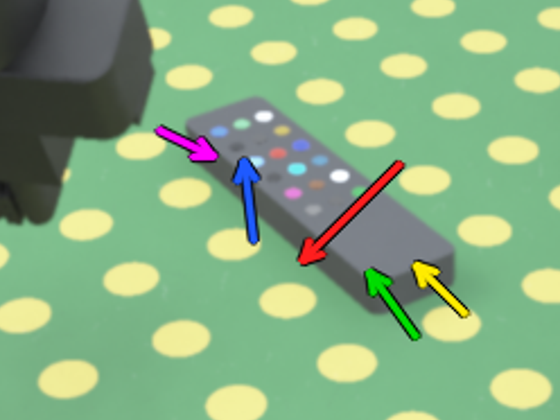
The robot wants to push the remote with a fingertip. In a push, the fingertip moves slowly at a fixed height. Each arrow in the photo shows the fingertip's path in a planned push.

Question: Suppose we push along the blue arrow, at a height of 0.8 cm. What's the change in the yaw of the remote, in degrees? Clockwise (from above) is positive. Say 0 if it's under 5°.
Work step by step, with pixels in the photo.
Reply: The push goes from [253, 240] to [244, 161].
In the photo, it goes mostly up.
The center of mass is at [312, 197].
The push's line passes left of the center of mass.
Pushing up, left of the center of mass, turns it clockwise.
Answer: 13
